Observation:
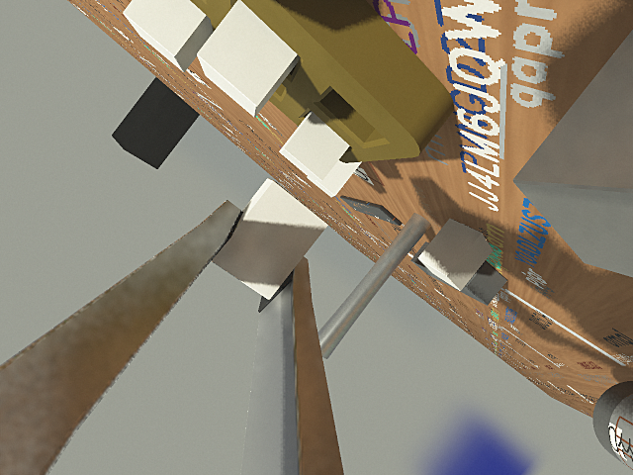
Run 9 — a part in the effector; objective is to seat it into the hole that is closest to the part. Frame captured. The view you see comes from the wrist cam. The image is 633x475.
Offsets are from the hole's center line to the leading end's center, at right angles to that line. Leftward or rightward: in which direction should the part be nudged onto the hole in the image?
Leftward

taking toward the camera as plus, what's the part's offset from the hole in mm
+7.8 mm

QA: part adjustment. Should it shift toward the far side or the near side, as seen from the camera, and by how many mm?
Far side, 7.8 mm
